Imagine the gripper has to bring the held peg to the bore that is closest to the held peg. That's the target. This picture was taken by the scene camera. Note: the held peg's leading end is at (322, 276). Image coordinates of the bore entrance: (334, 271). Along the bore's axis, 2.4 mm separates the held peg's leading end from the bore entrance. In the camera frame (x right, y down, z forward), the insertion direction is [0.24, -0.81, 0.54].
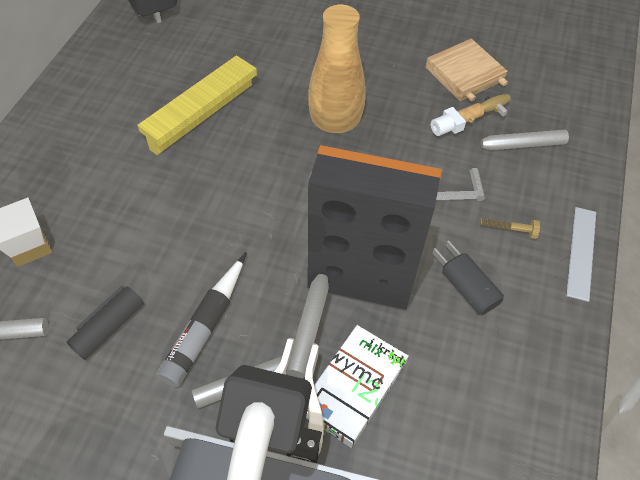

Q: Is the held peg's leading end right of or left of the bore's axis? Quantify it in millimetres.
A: 6.8 mm left
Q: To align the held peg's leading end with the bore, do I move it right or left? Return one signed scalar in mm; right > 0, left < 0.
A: 6.8
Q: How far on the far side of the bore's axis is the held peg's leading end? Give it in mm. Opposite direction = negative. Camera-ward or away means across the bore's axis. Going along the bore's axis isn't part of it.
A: 7.5
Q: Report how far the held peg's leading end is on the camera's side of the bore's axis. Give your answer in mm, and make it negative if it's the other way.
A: -7.5
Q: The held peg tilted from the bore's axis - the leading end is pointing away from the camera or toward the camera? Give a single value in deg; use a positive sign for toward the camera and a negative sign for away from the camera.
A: 0
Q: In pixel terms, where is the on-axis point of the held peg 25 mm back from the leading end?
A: (313, 308)
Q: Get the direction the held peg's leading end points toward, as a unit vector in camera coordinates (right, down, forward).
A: [0.24, -0.81, 0.54]
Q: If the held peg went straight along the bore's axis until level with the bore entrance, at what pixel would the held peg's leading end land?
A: (323, 273)
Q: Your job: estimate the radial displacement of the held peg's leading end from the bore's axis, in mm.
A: 10.1
